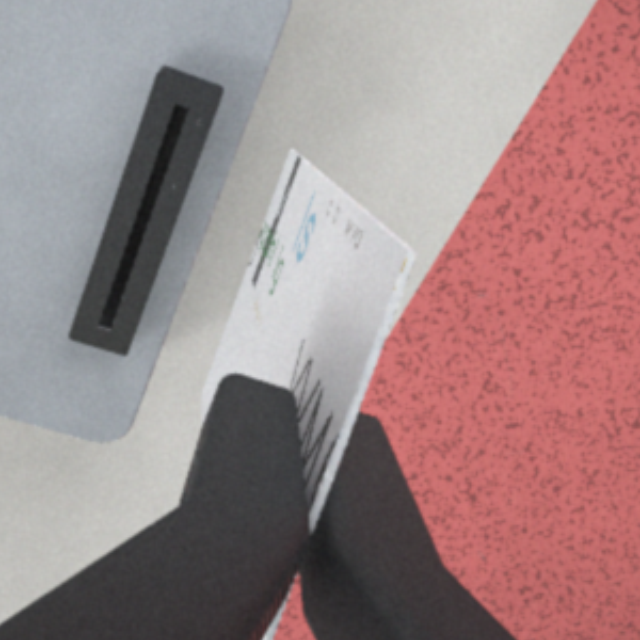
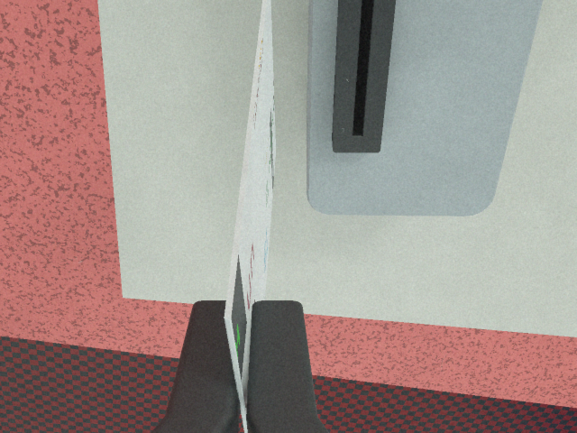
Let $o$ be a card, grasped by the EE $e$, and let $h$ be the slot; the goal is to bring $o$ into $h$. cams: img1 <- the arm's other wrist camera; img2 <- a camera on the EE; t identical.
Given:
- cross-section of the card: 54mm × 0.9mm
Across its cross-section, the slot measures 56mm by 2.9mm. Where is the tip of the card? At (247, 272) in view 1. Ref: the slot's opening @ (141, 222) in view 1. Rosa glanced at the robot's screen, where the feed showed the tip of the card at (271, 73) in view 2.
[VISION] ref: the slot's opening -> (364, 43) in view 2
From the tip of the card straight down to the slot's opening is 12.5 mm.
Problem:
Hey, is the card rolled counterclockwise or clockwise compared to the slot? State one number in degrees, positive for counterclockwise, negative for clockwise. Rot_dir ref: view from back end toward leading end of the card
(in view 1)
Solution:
0.0

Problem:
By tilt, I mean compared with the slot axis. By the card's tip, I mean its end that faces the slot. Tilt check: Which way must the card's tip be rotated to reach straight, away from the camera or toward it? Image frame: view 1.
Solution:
The tip must be rotated 13.1° toward the camera.

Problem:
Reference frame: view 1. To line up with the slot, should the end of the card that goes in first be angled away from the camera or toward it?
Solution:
toward

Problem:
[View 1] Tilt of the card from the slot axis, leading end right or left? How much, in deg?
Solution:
left, 2.6 degrees

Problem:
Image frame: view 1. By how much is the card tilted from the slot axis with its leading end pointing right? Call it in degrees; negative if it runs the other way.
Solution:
-2.6
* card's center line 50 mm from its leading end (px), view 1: (270, 370)
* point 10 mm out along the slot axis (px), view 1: (132, 242)
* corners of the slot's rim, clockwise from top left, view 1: (175, 104), (188, 109), (110, 329), (98, 326)
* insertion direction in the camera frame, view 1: [-0.05, -0.30, 0.95]
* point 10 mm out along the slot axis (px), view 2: (367, 58)
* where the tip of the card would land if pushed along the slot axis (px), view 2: (273, 53)
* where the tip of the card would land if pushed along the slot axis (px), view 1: (249, 245)
